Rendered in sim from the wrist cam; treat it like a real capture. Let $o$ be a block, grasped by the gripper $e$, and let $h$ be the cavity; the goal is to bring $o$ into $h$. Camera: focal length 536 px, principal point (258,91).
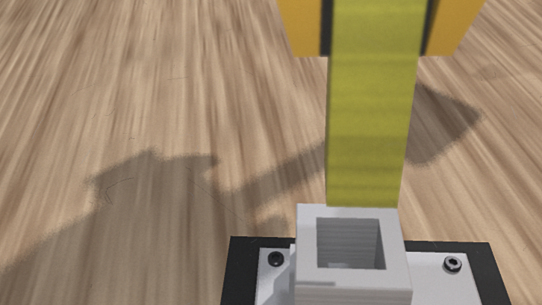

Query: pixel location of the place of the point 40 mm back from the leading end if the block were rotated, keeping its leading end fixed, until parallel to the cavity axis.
(369,29)
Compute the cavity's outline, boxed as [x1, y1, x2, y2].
[316, 217, 386, 269]
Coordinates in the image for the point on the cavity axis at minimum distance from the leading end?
(353,177)
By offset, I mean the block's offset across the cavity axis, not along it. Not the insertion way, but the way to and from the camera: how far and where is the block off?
2.7 mm too close to the camera
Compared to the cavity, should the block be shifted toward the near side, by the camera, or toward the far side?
Toward the far side, 2.7 mm.
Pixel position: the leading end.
(358,185)
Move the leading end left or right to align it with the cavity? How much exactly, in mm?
left, 1.2 mm
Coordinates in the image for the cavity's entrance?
(349,242)
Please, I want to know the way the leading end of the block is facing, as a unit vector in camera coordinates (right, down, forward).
[0.04, 0.83, 0.55]
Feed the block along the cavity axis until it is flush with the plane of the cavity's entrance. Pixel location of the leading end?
(353,250)
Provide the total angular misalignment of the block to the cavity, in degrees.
1 deg
